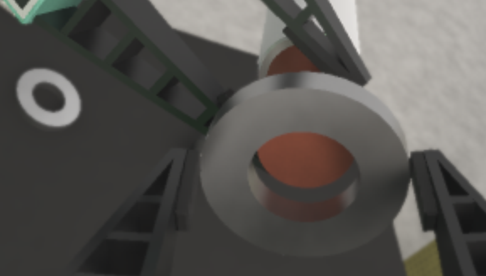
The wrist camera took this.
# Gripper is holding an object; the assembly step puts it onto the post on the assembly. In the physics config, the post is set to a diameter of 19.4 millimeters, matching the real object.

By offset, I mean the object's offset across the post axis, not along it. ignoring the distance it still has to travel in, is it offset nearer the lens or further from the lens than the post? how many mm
further from the lens, 2 mm
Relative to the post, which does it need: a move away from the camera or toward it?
toward
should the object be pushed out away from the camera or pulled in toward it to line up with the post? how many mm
pulled in toward the camera, 2 mm
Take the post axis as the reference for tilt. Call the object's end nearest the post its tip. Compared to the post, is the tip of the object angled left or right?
Right.
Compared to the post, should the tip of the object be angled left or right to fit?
Left.
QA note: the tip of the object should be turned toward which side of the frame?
Left
